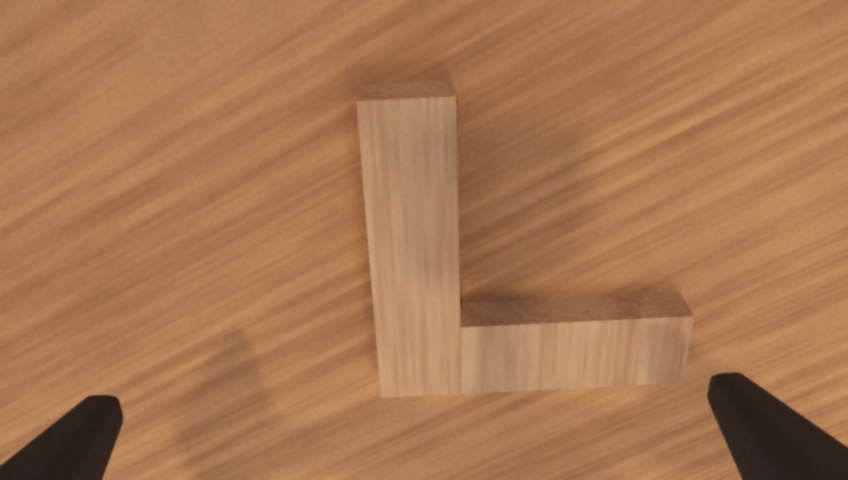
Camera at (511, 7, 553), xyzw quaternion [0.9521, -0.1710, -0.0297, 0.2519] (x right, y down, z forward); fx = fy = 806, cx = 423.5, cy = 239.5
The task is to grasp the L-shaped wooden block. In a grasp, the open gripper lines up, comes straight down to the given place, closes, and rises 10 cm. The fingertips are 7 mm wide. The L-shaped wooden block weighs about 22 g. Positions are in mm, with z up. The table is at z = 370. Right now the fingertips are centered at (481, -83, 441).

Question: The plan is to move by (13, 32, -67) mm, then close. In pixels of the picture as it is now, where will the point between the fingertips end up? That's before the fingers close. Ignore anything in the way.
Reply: (414, 91)

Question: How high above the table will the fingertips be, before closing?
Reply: 4 mm

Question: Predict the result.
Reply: It's held firmly, and lifts cleanly.
